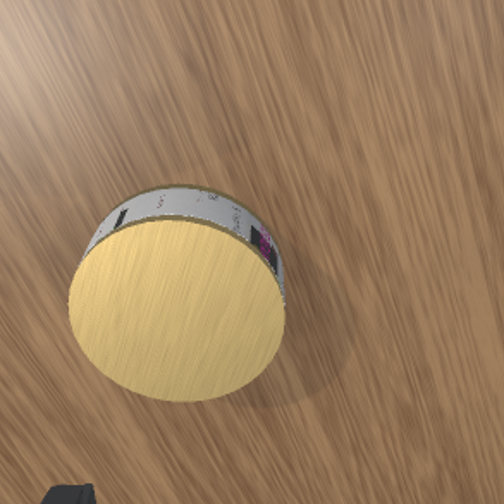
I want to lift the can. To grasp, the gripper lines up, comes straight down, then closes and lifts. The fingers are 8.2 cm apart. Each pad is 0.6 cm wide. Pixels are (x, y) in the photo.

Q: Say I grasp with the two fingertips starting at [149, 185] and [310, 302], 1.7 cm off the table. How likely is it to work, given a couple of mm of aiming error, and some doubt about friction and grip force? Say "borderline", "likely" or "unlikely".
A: borderline
